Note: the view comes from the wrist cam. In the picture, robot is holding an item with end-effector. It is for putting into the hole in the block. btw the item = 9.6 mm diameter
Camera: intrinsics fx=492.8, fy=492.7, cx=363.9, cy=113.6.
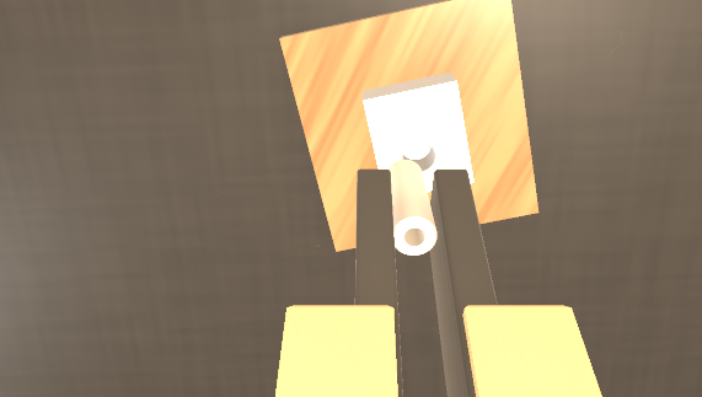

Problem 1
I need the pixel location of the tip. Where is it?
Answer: [404, 176]

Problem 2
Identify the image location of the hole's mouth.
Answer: [419, 157]

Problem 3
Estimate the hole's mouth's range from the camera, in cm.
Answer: 14.7 cm

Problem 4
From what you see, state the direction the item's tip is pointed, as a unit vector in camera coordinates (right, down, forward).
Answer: [0.00, -0.33, 0.94]

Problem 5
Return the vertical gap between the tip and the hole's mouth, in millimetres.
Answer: 15.8 mm

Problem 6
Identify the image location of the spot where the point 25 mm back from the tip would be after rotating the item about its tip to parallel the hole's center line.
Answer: [413, 222]

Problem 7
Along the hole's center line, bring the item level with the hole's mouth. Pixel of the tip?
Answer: [400, 154]

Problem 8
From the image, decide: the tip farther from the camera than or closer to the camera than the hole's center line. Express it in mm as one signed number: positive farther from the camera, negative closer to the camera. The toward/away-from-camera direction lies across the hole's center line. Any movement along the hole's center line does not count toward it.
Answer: -2.4

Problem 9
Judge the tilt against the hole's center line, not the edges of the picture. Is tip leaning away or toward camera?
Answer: toward

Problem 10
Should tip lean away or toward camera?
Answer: away

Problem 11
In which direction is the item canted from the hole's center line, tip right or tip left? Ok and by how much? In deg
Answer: right, 1 degree

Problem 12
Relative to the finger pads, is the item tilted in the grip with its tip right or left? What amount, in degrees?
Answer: 0 degrees

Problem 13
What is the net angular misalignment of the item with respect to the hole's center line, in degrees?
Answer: 3 degrees
